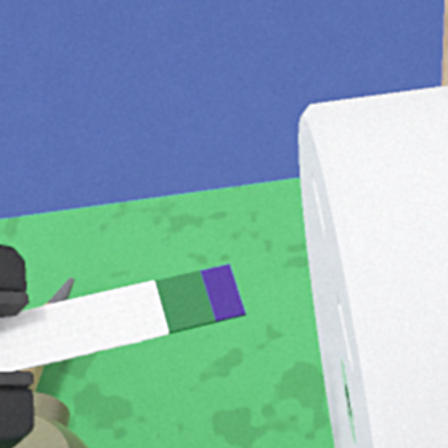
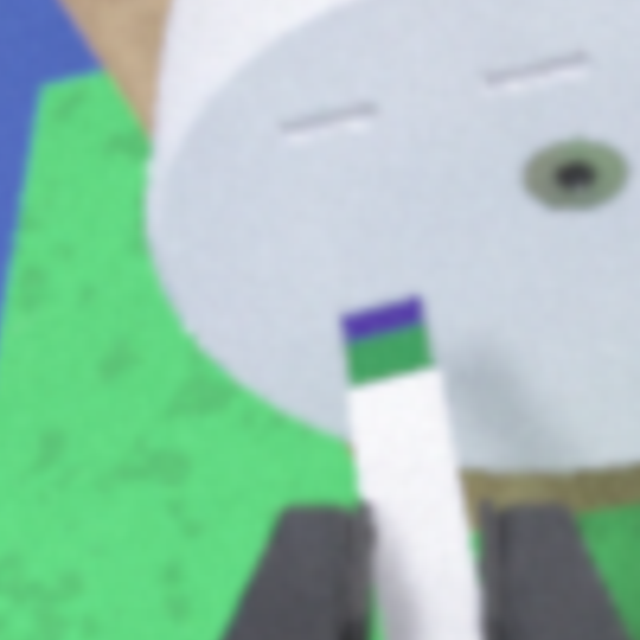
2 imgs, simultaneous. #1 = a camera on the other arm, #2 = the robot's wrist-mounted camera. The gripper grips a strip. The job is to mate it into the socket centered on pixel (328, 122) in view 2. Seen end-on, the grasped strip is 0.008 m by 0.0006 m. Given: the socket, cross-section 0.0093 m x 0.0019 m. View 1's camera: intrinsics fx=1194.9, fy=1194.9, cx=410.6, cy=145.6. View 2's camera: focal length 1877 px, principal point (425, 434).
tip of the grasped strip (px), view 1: (238, 289)
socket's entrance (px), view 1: (318, 204)
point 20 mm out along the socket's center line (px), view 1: (154, 228)
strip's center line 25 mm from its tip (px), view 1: (39, 335)
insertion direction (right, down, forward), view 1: [0.98, -0.14, 0.15]
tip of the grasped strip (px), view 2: (380, 306)
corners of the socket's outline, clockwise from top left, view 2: (277, 126), (373, 103), (380, 117), (284, 140)
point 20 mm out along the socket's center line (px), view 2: (321, 293)
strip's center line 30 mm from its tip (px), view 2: (421, 556)
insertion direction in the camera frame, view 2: [0.00, -0.82, 0.57]
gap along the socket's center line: 11.2 mm
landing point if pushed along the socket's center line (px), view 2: (382, 215)
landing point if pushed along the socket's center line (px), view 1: (323, 275)

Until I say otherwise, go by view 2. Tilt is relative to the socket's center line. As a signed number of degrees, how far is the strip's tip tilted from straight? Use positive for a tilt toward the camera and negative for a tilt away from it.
-7.7°

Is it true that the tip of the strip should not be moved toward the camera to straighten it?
No

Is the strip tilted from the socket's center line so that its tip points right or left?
left

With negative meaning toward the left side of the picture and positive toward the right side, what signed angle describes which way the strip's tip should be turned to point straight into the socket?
+6.9°

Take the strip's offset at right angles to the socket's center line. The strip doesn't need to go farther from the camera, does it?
No, it doesn't.

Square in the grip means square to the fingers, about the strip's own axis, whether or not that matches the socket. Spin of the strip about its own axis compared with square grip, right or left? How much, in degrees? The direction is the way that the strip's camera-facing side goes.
left, 13.4°

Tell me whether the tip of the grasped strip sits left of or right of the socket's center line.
right

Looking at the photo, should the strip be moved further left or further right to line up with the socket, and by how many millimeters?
Further left, 5.3 mm

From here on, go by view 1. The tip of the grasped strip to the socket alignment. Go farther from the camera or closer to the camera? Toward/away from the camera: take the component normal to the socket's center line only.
closer

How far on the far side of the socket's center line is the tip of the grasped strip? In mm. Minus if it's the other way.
10.0

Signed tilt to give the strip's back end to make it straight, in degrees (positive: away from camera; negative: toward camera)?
+9.5°

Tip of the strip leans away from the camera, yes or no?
Yes
